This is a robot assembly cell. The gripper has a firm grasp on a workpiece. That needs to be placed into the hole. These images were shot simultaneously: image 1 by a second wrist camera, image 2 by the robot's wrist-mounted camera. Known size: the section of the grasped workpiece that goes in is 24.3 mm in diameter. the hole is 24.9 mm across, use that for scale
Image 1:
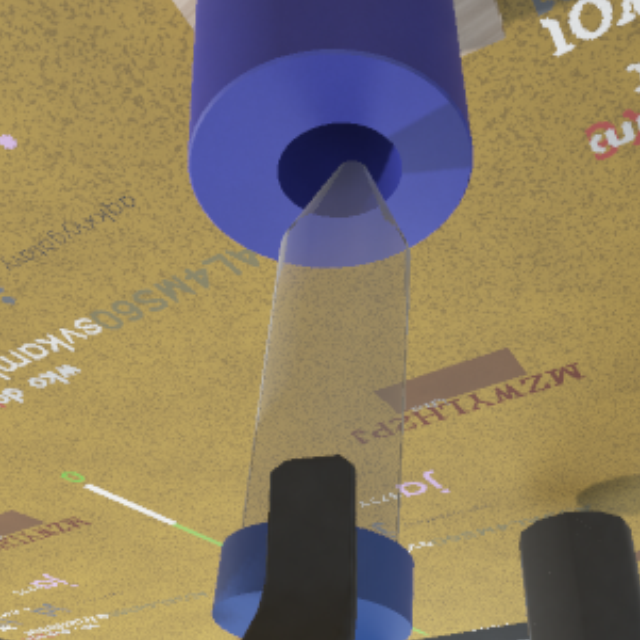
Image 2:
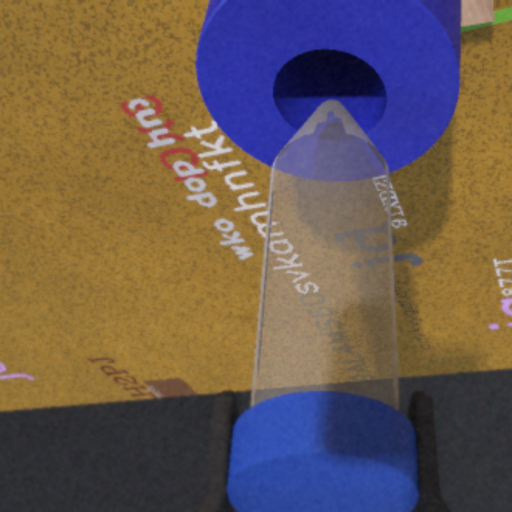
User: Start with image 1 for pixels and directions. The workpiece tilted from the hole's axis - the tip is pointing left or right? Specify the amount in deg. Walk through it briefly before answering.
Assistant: Tip at (352, 173)
50 mm back along its center line: (333, 384)
If it were straight, that would be at (364, 394)
The difference has a component of 30.3 px left
At about 5.85 px/mm, that's 30.3 / 5.85 = 5.2 mm
Its rear end leans asin(5.2 / 50) = 6° that way, so its tip points right
Answer: Right, 6°

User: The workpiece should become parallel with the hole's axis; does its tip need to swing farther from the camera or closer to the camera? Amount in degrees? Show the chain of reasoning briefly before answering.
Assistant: Tip at (352, 173)
50 mm back along its center line: (333, 384)
If it were straight, that would be at (364, 394)
The difference has a component of 9.6 px closer to the camera
At about 3.0 px/mm, that's 9.6 / 3.0 = 3.2 mm
Its rear end leans asin(3.2 / 50) = 4° that way, so its tip points farther from the camera
Answer: Closer, 4°

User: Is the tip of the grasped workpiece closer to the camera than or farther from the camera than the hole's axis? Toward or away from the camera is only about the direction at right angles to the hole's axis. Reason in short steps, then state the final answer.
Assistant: Image 1: tip at (352, 173), hole at (339, 173)
Image 2: tip at (331, 111), hole at (329, 98)
Let g be the gap along the axis, d the offset away from image 1's camera, and s the offset to the right in image 1
s ≈ 2.6 mm
In image 1 it looks 0.1 mm out along the axis: 0.71 g + 0.7 d - 0.01 s = 0.1
In image 2 it looks 0.8 mm across the axis (right is positive): -1.0 d - 0.04 s = 0.8
Solving: g = 1.1 mm, d = -0.9 mm
Answer: Closer
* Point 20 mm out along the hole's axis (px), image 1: (343, 254)
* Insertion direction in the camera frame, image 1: [-0.03, -0.91, 0.40]
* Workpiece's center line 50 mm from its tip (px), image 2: (327, 286)
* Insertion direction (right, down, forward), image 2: [0.10, -0.88, 0.47]
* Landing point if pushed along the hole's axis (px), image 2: (332, 108)
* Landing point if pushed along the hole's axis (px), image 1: (352, 169)
